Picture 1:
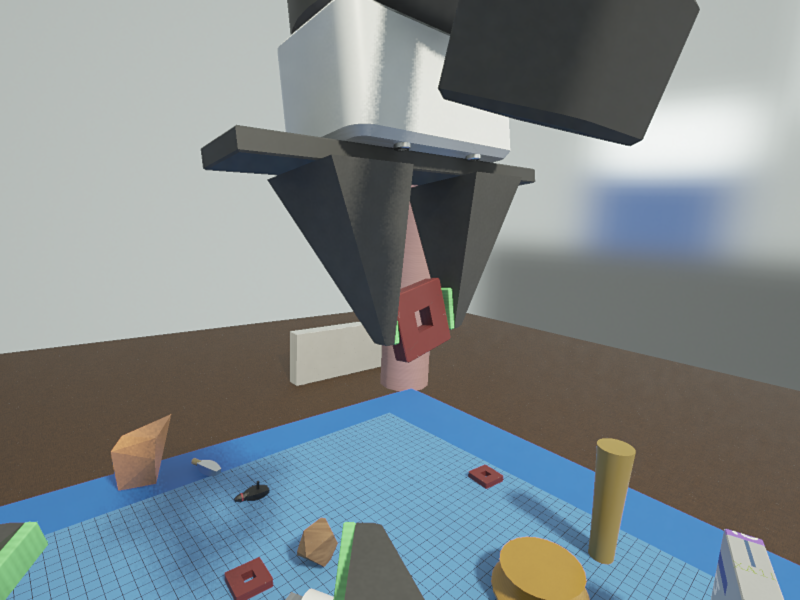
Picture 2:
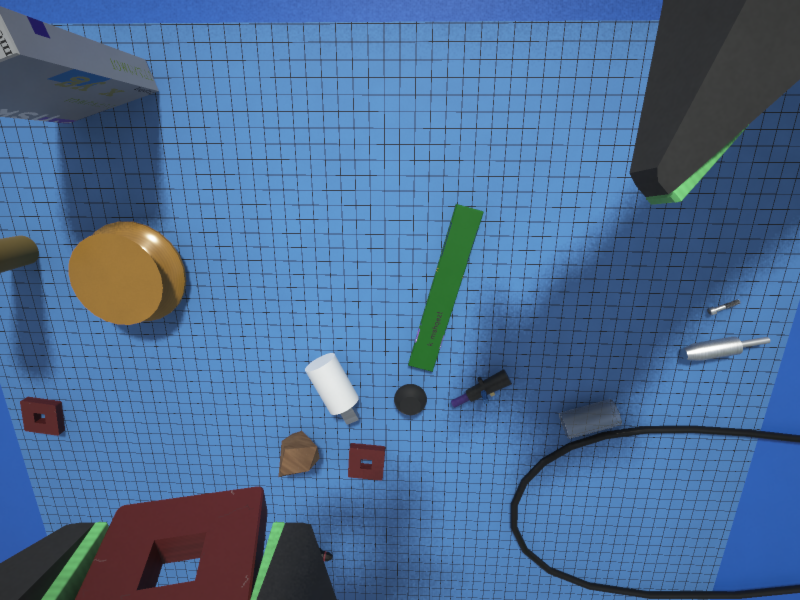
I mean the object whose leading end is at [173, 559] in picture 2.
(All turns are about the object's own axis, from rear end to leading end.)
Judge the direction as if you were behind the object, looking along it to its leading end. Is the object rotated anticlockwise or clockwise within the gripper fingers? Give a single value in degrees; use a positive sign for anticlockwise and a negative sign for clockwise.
-10

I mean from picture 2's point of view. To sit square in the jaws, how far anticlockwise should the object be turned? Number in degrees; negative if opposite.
-10

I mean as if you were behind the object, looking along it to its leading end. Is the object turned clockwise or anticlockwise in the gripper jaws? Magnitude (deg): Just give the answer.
10 degrees clockwise

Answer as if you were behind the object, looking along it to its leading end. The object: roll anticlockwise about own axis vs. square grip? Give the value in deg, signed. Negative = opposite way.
-10
